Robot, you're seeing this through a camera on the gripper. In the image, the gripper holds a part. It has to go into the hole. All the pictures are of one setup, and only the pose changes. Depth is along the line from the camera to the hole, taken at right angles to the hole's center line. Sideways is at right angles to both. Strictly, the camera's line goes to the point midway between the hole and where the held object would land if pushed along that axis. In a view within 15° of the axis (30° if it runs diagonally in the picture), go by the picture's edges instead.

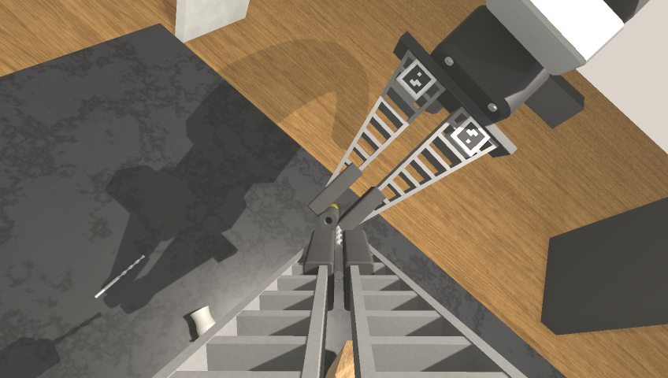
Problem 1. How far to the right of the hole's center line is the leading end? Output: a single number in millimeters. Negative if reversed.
7
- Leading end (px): (338, 228)
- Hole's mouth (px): (328, 220)

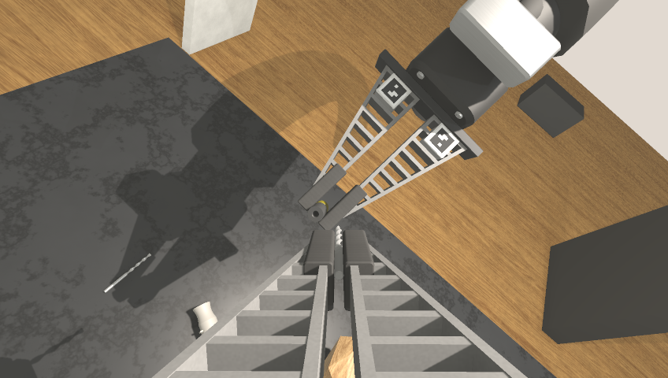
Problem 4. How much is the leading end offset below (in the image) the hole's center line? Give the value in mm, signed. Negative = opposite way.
1
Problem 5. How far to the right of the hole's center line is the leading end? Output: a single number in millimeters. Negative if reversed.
18
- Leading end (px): (338, 228)
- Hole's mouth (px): (315, 214)

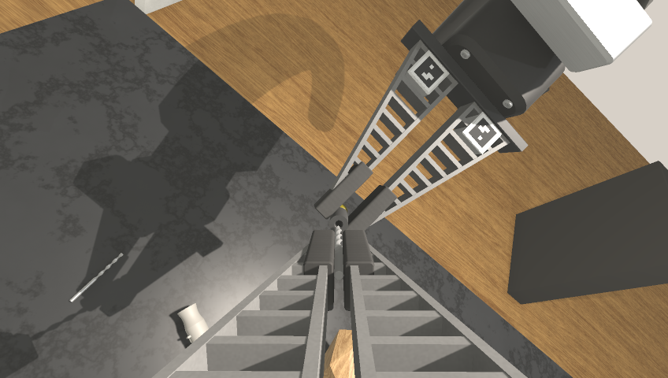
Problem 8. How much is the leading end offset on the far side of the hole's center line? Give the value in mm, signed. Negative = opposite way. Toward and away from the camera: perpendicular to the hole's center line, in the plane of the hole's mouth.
2
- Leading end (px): (338, 228)
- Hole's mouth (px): (338, 224)

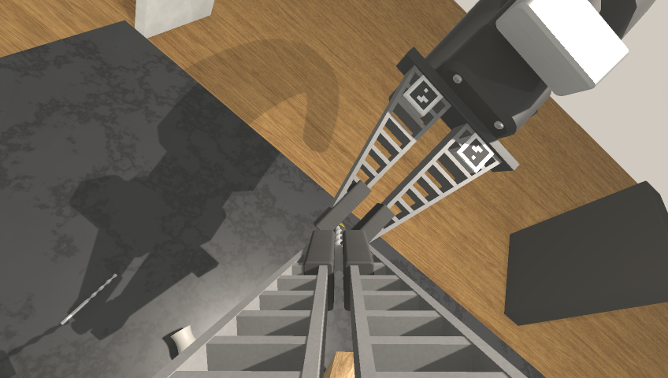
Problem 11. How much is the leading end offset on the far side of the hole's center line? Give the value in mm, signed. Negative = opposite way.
-8
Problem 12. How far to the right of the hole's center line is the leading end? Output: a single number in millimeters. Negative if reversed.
0
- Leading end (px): (338, 228)
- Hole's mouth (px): (338, 241)

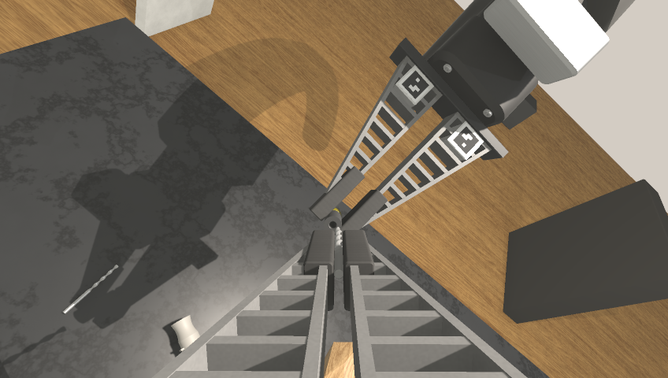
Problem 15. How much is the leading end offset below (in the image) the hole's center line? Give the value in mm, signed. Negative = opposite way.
0
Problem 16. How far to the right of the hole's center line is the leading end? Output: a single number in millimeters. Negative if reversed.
3
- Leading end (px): (338, 229)
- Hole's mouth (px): (332, 225)

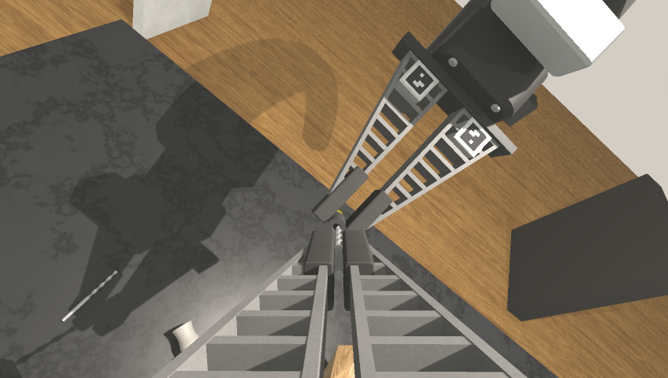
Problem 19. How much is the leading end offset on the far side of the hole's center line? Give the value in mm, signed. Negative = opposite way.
0
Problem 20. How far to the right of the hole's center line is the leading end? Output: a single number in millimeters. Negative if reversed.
1
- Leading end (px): (338, 228)
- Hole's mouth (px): (336, 227)
